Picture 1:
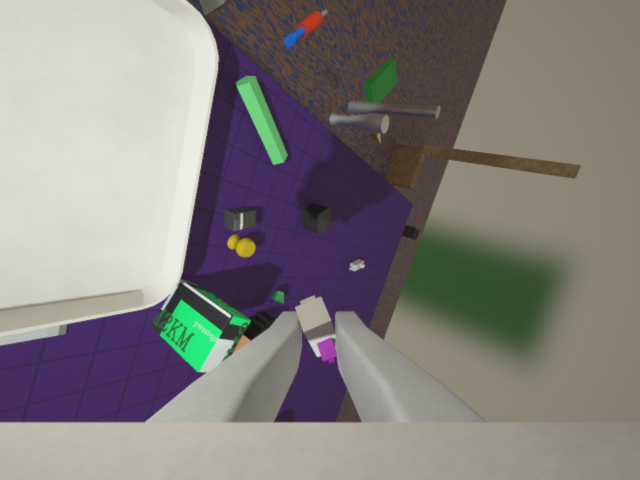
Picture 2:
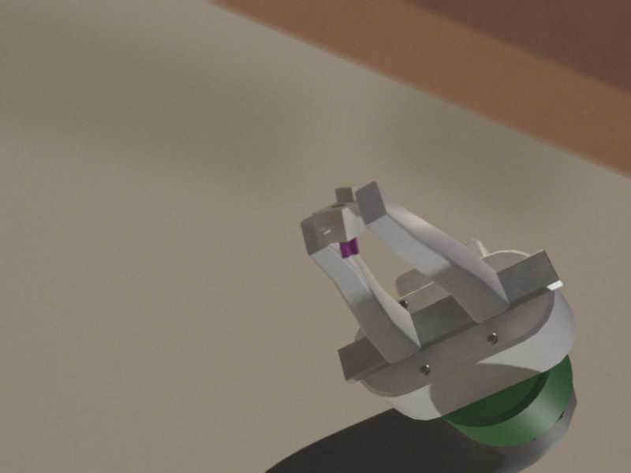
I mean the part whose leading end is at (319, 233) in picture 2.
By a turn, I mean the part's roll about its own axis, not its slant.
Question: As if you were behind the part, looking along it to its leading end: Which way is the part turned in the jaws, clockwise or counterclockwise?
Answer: counterclockwise

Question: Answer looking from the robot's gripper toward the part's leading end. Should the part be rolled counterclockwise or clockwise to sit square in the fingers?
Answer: clockwise

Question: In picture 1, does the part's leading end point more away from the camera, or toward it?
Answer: away
